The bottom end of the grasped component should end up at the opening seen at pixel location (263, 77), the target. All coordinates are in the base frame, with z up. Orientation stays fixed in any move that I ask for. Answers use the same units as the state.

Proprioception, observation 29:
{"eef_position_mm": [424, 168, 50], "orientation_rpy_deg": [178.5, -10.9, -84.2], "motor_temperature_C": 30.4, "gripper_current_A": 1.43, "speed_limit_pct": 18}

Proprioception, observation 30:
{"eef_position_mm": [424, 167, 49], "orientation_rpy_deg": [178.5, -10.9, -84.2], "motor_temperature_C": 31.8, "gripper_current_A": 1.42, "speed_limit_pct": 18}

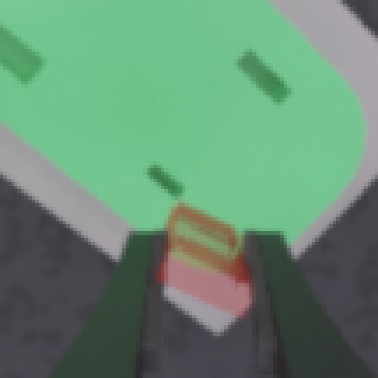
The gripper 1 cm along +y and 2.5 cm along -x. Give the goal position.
[399, 177, 49]
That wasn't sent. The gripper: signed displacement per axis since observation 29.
[0, -1, -1]
